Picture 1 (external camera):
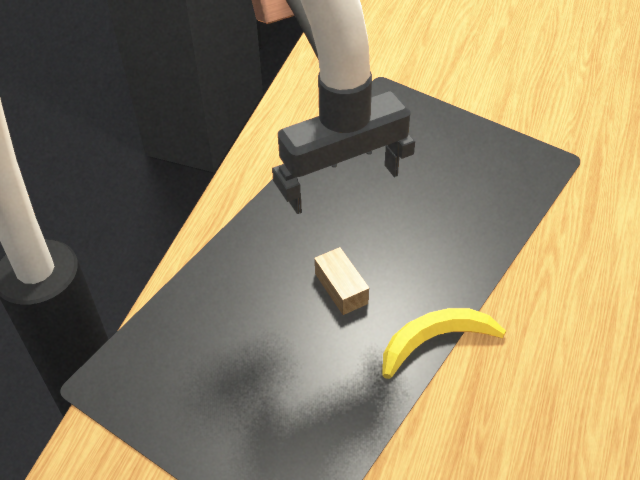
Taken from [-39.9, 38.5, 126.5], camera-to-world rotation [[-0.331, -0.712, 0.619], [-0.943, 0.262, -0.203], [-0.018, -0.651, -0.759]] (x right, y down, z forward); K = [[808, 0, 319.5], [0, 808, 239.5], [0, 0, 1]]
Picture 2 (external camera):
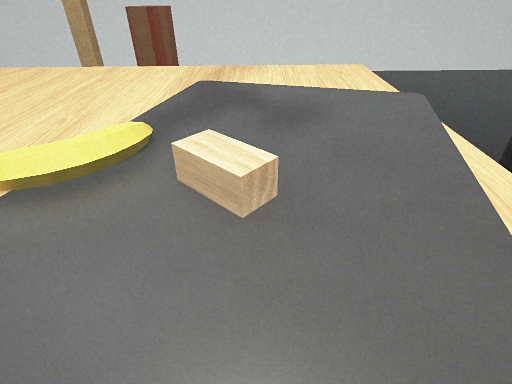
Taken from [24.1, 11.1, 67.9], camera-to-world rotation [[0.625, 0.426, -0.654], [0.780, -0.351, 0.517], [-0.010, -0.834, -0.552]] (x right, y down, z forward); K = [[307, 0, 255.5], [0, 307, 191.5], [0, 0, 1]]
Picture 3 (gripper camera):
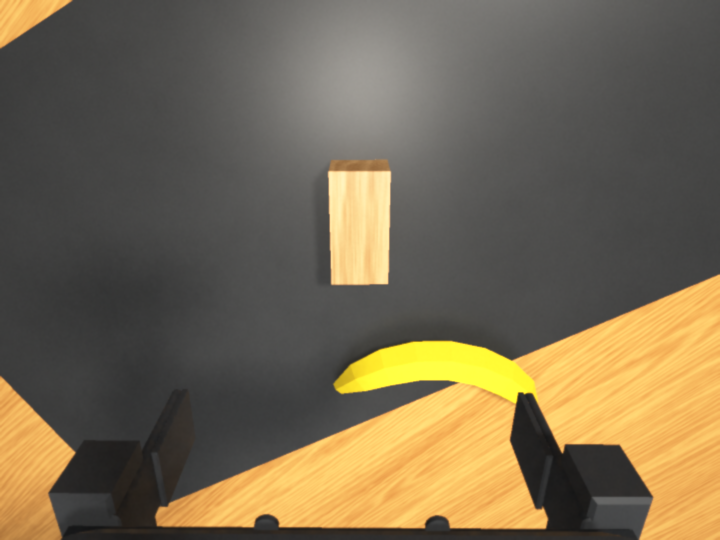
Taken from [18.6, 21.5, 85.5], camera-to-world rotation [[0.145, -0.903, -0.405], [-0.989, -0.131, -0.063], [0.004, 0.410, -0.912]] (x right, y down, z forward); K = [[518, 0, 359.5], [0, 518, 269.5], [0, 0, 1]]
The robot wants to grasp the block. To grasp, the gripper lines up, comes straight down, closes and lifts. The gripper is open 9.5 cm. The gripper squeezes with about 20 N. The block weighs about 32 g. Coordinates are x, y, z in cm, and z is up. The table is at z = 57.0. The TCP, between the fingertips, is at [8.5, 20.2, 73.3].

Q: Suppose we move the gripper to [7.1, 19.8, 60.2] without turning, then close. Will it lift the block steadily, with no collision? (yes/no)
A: no

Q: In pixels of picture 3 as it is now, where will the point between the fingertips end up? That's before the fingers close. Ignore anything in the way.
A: [358, 275]

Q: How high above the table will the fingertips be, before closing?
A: 3.2 cm

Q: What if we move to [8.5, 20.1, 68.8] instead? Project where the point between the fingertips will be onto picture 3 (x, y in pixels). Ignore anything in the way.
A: [355, 335]

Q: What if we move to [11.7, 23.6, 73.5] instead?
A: [241, 308]

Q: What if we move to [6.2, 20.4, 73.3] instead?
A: [334, 472]

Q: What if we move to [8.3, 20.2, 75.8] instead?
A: [351, 485]
